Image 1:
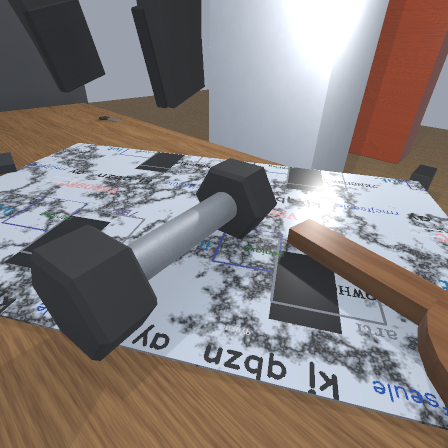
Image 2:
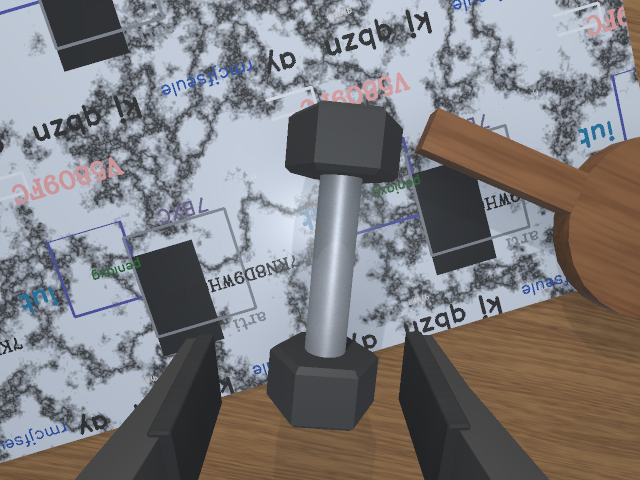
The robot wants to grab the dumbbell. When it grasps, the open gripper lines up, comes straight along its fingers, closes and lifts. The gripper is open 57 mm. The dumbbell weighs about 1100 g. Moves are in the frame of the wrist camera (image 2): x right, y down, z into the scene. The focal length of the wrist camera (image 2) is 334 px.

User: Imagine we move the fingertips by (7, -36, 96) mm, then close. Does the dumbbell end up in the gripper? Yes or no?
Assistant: Yes

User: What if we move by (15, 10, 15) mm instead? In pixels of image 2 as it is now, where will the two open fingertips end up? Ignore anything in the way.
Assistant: (274, 380) and (433, 377)

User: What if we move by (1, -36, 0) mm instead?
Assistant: (220, 254) and (403, 253)

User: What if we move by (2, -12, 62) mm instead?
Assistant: (260, 296) and (374, 295)

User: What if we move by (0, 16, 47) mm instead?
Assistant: (250, 364) and (376, 362)

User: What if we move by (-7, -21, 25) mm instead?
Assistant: (221, 289) and (369, 287)

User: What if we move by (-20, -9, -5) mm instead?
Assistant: (144, 345) and (337, 342)

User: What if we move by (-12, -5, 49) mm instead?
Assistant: (225, 316) and (349, 314)
